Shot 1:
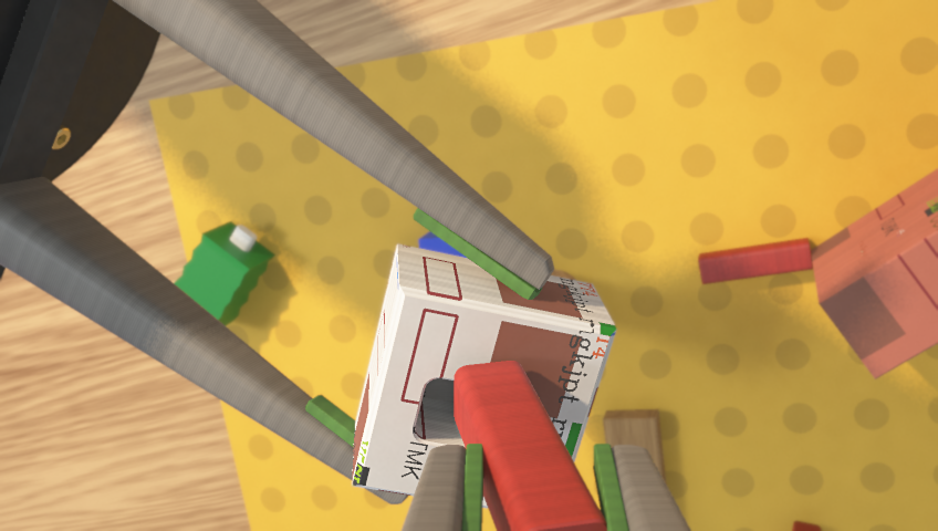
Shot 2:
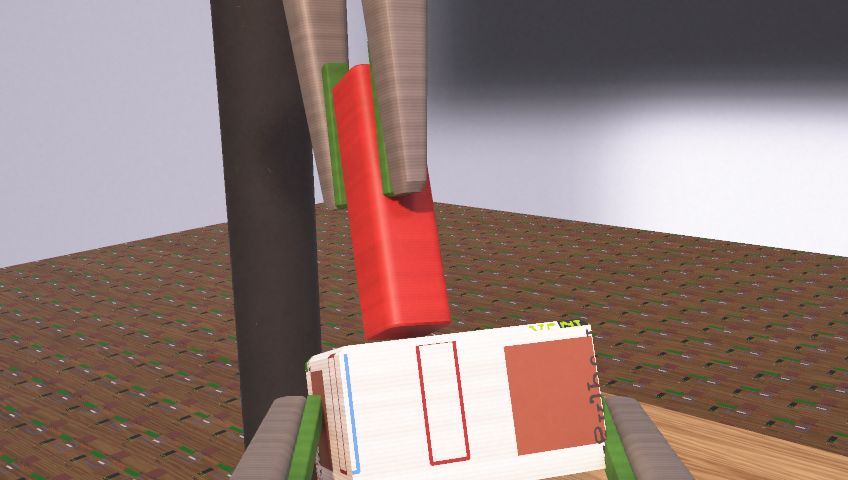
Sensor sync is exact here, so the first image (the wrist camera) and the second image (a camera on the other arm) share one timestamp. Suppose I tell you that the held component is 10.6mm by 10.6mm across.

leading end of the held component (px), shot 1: (488, 393)
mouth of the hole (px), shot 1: (454, 414)
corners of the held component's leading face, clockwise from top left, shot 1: (453, 365), (522, 358), (522, 419), (454, 427)
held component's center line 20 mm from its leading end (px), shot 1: (521, 465)
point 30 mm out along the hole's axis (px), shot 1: (471, 528)
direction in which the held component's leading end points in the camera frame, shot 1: [-0.21, -0.38, 0.90]
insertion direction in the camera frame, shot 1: [-0.08, -0.35, 0.93]
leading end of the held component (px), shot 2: (408, 332)
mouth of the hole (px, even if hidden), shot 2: (451, 336)
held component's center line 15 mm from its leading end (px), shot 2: (394, 234)
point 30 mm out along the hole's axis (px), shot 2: (425, 134)
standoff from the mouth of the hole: 1.4 mm
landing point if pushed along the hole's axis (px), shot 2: (409, 341)
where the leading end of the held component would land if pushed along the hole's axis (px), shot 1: (487, 388)
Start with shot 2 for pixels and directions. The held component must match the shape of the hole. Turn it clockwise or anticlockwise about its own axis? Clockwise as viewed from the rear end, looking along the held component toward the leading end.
clockwise
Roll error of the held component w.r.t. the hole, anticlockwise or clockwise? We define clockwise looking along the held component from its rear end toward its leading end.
anticlockwise
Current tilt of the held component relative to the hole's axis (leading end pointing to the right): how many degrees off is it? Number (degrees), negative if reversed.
1
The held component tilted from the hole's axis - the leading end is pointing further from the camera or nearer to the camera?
nearer
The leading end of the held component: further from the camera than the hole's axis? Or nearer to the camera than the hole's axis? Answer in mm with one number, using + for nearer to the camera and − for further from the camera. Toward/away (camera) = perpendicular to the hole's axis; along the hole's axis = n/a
-2.3
